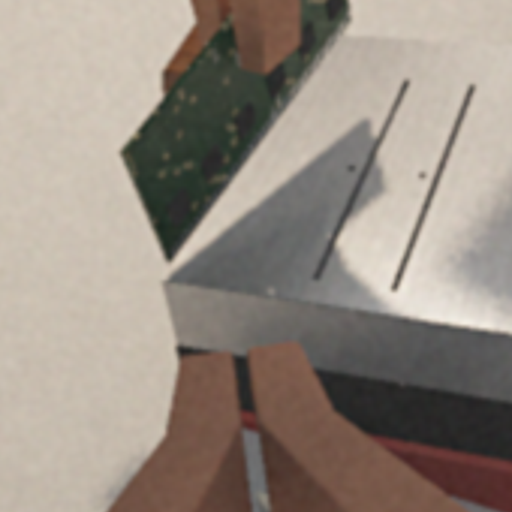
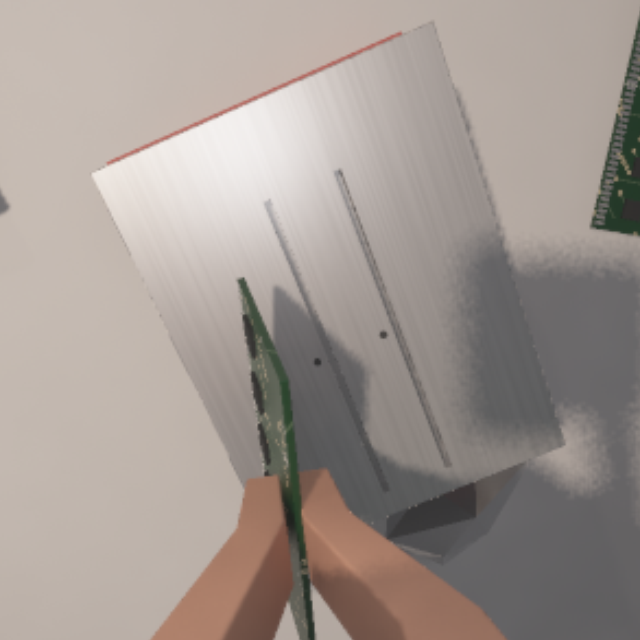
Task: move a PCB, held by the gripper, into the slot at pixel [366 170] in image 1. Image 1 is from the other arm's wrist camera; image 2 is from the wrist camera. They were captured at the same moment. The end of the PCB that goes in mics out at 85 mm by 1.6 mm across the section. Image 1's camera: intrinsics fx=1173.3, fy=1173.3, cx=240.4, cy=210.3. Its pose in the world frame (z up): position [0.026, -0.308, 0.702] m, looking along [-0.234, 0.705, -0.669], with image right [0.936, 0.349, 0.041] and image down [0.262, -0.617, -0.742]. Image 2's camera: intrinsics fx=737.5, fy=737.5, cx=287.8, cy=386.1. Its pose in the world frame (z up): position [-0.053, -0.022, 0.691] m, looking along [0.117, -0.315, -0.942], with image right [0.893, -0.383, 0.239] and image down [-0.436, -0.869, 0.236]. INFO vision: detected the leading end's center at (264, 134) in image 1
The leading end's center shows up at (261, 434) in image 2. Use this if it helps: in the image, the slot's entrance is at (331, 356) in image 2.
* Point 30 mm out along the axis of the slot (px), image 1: (356, 69)
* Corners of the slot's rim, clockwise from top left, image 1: (402, 82), (409, 83), (321, 276), (313, 275)
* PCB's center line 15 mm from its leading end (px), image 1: (254, 96)
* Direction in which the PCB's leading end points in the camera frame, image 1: [0.17, 0.57, 0.81]
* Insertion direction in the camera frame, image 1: [0.14, 0.78, 0.61]
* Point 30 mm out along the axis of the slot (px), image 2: (347, 394)
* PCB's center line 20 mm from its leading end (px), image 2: (278, 485)
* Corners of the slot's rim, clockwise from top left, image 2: (265, 208), (273, 205), (388, 485), (381, 488)
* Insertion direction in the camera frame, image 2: [-0.06, -0.32, 0.95]
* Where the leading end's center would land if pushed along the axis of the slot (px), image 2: (260, 414)
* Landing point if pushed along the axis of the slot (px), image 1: (271, 177)

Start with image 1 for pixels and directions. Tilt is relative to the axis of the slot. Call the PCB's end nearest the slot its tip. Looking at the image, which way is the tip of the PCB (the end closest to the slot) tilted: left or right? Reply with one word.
right

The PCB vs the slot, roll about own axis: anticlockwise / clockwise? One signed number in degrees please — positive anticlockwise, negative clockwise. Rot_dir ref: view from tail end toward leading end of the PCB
-15

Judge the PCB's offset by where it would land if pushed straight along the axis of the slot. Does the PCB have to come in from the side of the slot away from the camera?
Yes

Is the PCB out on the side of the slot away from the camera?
Yes

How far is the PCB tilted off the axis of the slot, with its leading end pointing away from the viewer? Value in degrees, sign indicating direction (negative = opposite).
16

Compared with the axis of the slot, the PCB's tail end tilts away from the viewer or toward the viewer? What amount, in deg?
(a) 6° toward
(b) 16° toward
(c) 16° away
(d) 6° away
b
